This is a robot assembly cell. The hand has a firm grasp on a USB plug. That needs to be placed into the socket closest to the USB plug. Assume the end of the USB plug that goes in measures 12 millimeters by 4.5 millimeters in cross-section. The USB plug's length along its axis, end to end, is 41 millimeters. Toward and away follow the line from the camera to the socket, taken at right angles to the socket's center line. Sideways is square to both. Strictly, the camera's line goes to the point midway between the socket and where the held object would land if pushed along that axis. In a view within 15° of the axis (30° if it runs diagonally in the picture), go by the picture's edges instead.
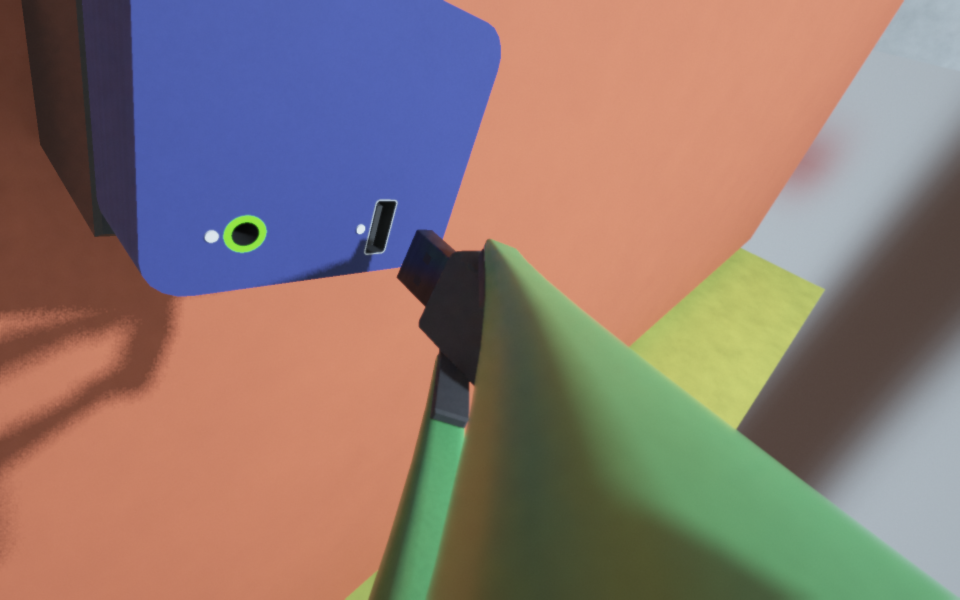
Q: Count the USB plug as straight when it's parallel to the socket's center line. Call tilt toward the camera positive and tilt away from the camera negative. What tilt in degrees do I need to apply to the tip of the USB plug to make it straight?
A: -2°
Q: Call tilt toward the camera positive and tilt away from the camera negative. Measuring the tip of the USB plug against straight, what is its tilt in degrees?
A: +2°
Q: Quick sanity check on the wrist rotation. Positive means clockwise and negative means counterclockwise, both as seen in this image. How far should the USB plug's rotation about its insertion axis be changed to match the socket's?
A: -4°
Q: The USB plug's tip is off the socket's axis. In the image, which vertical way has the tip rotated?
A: Up
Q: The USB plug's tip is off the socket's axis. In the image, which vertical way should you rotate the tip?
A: Down
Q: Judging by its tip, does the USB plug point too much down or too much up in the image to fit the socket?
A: up
